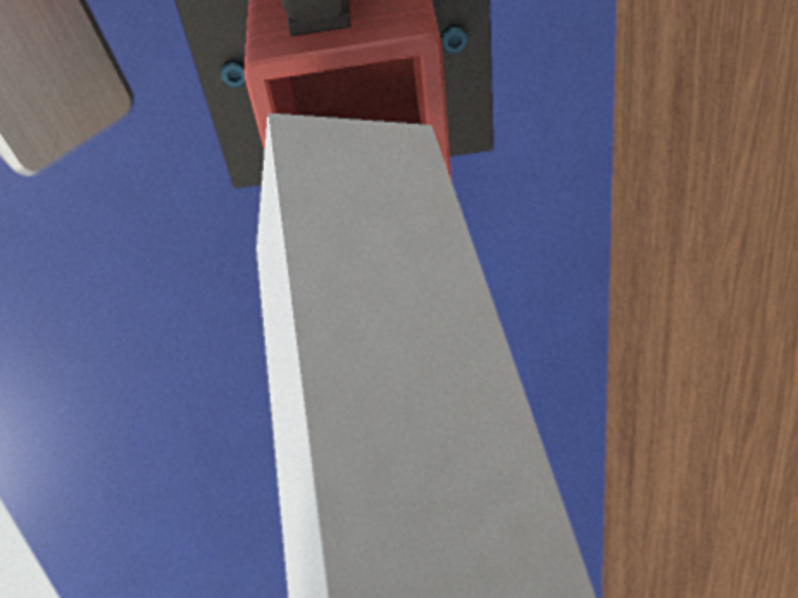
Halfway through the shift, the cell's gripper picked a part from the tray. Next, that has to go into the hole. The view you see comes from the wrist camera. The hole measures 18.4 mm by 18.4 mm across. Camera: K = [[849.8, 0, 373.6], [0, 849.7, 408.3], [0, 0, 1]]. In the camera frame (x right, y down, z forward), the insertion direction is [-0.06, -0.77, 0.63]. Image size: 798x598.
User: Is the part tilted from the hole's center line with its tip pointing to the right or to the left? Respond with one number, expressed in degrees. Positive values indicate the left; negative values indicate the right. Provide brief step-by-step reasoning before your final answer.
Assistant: Tip at (339, 186)
50 mm back along its center line: (415, 557)
If it were straight, that would be at (362, 566)
The difference has a component of 53.4 px to the right
At about 12.52 px/mm, that's 53.4 / 12.52 = 4.3 mm
Its back end leans asin(4.3 / 50) = 5° that way, so its tip points to the left
Final answer: 5
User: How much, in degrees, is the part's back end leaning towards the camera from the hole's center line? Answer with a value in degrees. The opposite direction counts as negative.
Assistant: 1
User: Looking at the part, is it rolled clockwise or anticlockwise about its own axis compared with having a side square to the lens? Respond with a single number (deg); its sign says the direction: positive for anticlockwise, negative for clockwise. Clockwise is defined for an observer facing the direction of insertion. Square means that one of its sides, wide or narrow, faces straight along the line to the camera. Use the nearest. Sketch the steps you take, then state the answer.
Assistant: Across its tip, its midline runs from (266, 182) to (409, 190)
Square to the camera, that would run from (268, 201) to (410, 172)
So it's rolled about 18° clockwise
Final answer: -18
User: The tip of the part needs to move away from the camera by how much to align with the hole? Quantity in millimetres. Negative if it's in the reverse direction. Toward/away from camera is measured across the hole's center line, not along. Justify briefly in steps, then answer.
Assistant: Tip at (339, 186), hole at (355, 136)
Gap along the axis ≈ 12.2 mm
Pushed straight in, it lands at (336, 128)
Its miss has a component of 9.8 px nearer to the camera
Scale that way ≈ 6.97 px/mm
Offset = 9.8 / 6.97 = 1.4 mm
Final answer: 1.4
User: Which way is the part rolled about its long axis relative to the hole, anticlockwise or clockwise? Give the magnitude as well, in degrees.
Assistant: clockwise, 17°
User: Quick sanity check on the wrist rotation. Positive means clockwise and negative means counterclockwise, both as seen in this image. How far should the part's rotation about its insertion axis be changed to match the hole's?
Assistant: -17°
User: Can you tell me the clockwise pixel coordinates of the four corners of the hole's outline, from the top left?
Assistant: (267, 81), (420, 57), (432, 185), (298, 205)
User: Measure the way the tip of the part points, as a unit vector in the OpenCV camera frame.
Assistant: [-0.15, -0.76, 0.64]
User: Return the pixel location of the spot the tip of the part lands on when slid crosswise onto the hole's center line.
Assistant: (359, 195)
